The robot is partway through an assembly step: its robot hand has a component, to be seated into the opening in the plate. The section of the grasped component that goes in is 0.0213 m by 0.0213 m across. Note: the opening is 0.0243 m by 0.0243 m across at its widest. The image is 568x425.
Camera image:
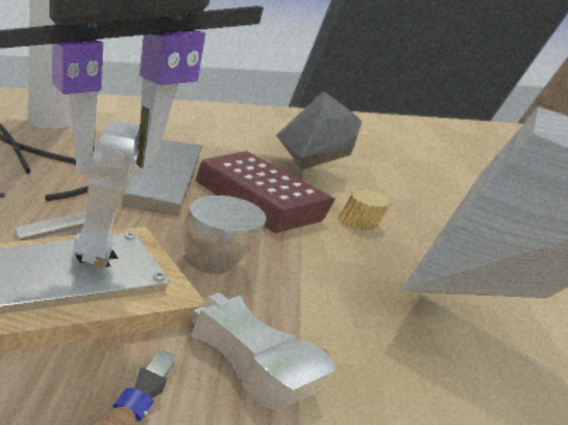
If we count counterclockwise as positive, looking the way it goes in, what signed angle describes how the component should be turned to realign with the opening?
30°

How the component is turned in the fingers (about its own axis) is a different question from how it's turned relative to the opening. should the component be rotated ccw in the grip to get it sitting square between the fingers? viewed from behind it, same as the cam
yes

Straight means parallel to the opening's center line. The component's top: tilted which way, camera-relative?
Away from the camera.

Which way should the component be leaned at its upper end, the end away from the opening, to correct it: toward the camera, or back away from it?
Toward the camera

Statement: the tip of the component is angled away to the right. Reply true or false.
false

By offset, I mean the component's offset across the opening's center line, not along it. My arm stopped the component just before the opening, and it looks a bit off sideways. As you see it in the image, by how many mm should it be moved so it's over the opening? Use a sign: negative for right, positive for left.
-4 mm
